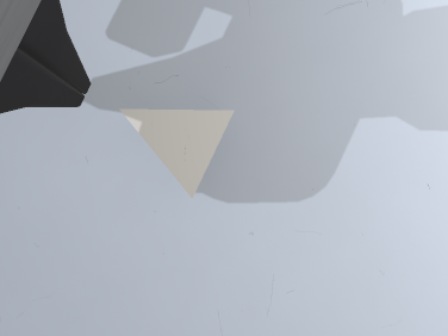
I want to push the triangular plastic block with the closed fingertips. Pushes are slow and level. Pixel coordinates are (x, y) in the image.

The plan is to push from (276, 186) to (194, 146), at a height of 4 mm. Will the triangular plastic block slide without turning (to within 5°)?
Yes
